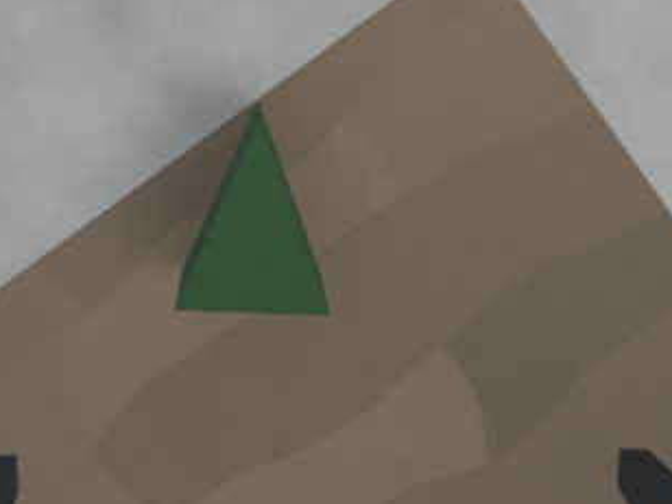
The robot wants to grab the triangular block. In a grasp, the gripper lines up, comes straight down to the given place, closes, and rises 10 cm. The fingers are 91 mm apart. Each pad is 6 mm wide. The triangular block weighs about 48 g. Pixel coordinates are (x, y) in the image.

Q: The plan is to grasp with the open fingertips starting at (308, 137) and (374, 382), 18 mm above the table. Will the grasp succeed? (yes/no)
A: no
